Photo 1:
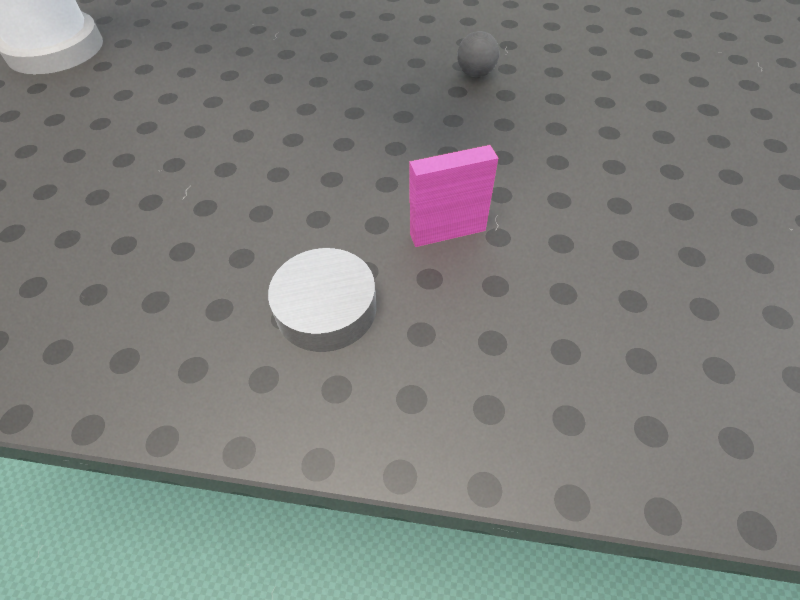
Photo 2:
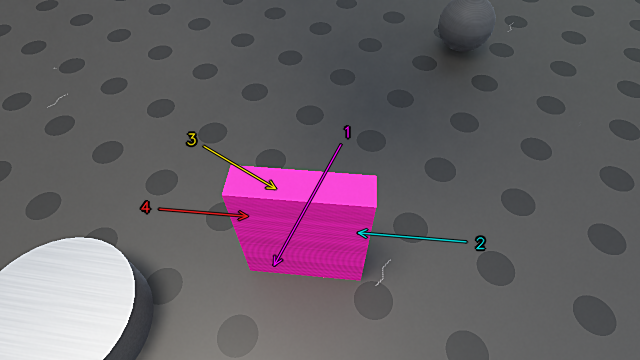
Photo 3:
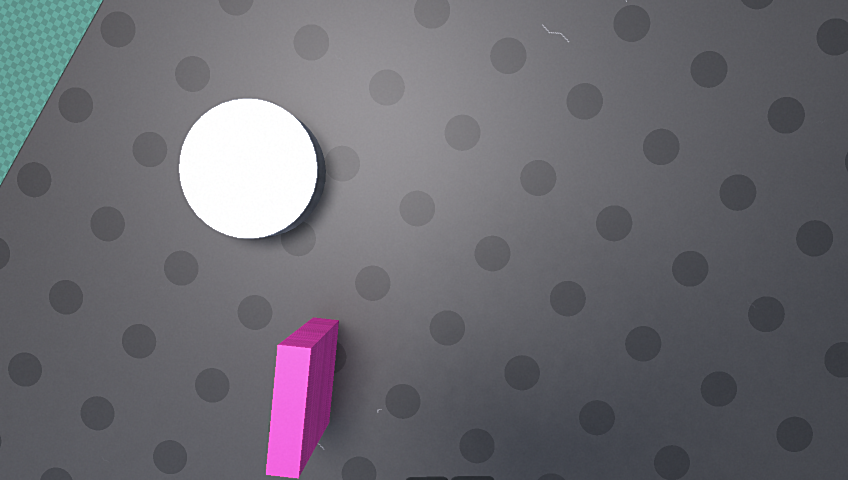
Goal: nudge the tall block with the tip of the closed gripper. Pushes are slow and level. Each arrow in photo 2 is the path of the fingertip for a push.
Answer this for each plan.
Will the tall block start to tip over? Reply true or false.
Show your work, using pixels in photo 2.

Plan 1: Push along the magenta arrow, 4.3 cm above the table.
Center of mass: (304, 230)
Path: (340, 144) to (274, 264)
The push is 4.3 cm up, and the edge of the base is 0.8 cm past the center of mass.
Tipping takes table friction over about 0.2, and most tables have more.
Answer: true
